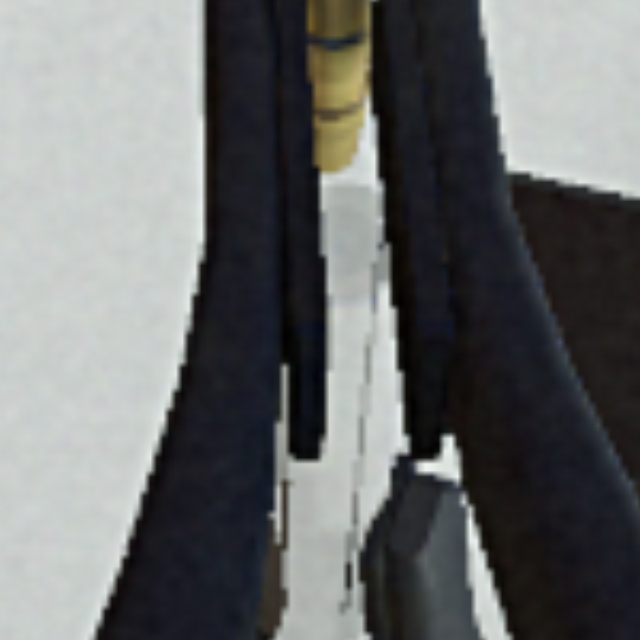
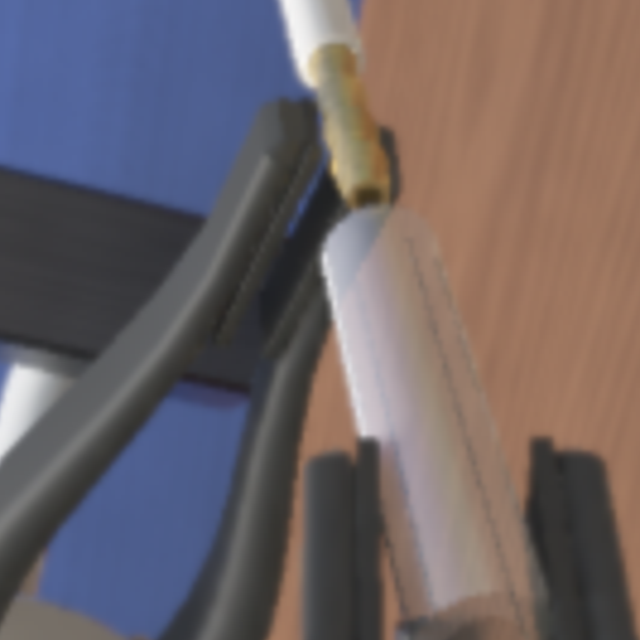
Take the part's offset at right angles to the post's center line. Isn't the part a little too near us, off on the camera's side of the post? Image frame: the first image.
No

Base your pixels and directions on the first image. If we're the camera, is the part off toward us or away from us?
away from us

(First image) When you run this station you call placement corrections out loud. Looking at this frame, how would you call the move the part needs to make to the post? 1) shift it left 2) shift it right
1
